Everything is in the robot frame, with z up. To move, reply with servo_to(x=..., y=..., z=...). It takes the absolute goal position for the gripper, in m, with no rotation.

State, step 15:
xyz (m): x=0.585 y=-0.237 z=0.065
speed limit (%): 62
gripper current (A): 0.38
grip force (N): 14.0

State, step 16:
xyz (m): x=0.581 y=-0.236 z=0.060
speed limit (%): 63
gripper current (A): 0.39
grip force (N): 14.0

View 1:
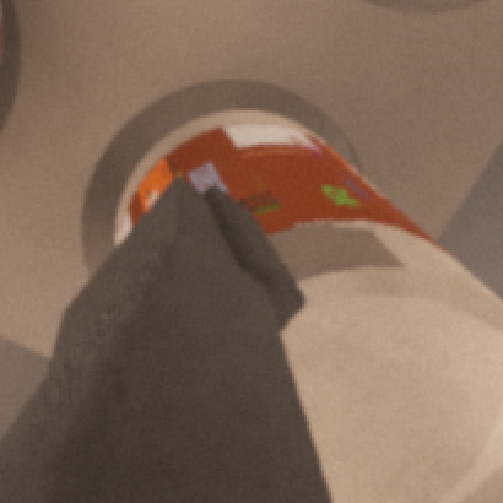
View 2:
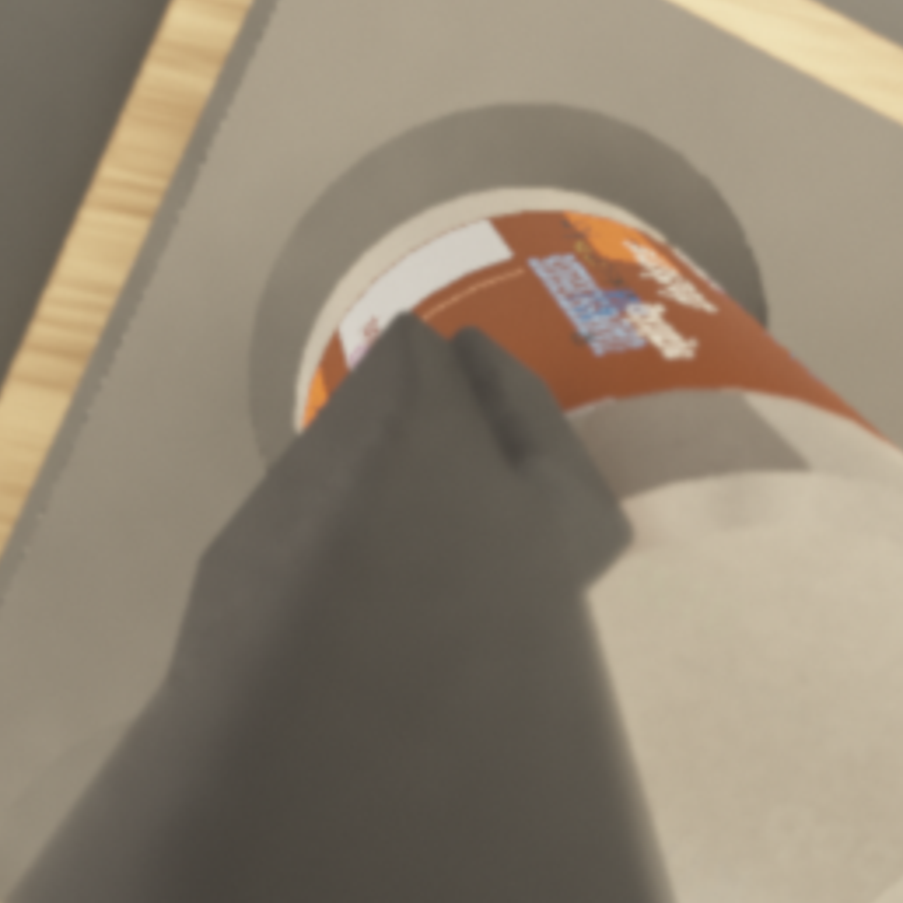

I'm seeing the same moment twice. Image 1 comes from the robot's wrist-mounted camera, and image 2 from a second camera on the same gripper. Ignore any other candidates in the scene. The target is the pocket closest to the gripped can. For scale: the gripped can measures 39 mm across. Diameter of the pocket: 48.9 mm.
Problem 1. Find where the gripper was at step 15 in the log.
x=0.585 y=-0.237 z=0.065
